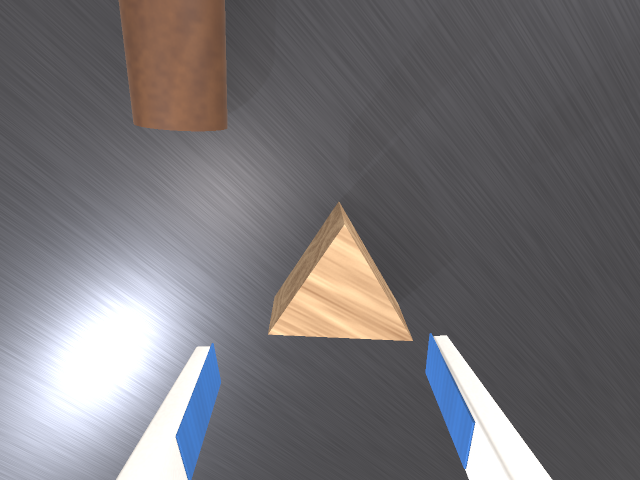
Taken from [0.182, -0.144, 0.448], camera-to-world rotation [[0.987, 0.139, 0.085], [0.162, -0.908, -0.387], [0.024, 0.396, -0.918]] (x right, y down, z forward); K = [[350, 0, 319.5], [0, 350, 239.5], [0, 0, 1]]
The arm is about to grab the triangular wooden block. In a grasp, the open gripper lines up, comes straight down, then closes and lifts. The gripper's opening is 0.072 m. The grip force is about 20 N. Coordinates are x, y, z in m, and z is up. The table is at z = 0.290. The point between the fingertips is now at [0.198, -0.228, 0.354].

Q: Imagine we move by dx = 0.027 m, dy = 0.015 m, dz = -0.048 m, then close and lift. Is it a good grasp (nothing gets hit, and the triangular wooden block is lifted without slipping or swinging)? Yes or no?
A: No
